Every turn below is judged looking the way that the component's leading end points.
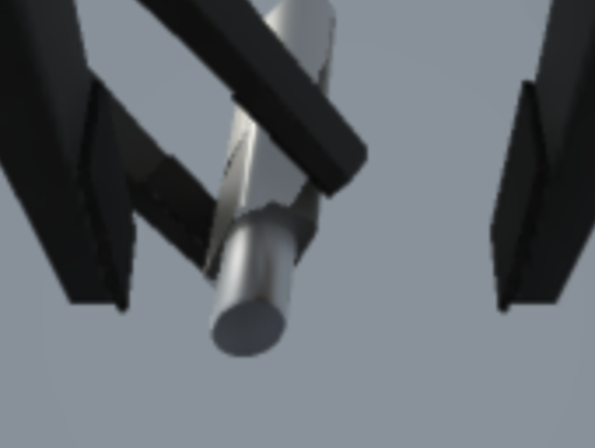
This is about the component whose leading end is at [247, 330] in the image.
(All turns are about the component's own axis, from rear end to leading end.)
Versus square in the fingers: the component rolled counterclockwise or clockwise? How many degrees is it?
17.5° clockwise
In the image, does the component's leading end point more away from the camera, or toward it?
toward
